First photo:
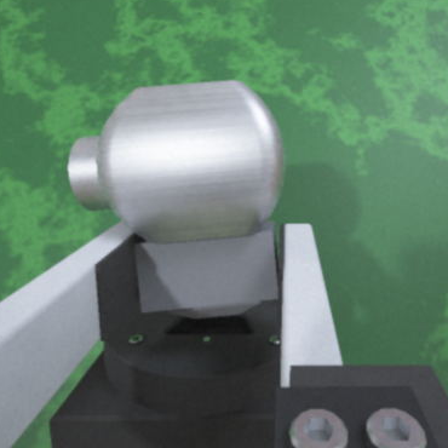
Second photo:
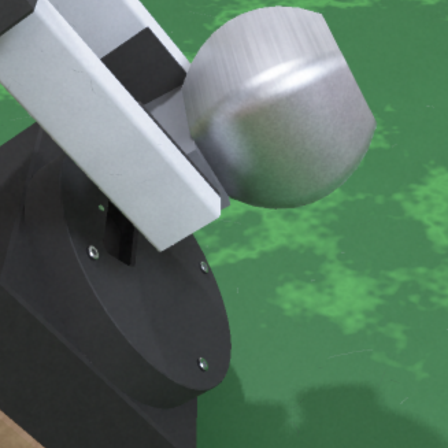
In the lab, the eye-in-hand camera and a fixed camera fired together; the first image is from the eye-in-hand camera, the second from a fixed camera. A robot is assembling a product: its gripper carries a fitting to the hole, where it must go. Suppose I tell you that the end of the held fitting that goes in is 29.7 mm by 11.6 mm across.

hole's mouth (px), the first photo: [212, 323]
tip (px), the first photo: [218, 312]
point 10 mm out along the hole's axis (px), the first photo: [212, 298]
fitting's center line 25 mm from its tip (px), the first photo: [211, 238]
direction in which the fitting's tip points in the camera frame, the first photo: [0.09, 0.99, 0.05]
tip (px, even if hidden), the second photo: [123, 184]
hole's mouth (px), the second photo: [122, 230]
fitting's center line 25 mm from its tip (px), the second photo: [199, 145]
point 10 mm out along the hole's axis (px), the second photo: [147, 214]
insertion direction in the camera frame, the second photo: [-0.80, 0.48, 0.35]
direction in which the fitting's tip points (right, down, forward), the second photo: [-0.88, 0.44, 0.19]
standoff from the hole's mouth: 0.013 m
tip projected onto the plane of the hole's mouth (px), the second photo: [88, 207]
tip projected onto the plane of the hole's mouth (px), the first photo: [219, 348]

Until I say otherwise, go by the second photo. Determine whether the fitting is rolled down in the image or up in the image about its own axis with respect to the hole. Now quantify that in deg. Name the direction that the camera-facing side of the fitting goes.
0°

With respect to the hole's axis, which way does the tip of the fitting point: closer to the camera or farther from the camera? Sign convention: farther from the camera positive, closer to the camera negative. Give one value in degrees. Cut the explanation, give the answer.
-9

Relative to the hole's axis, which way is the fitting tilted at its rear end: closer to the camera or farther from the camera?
farther

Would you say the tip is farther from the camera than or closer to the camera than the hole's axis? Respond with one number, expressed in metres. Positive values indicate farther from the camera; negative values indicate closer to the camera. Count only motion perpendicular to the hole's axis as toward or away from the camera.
-0.012

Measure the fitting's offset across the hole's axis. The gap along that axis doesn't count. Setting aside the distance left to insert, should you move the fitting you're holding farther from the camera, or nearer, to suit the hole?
Farther

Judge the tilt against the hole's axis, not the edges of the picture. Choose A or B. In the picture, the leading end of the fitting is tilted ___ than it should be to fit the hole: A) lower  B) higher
B

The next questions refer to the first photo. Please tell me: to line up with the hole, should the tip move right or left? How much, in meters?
0.002 m left

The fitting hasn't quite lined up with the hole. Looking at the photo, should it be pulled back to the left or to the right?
It should be pulled back to the left.

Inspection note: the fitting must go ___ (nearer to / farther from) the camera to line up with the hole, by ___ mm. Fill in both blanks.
Farther from, 16 mm

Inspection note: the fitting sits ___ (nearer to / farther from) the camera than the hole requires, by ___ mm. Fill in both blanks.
Nearer to, 16 mm
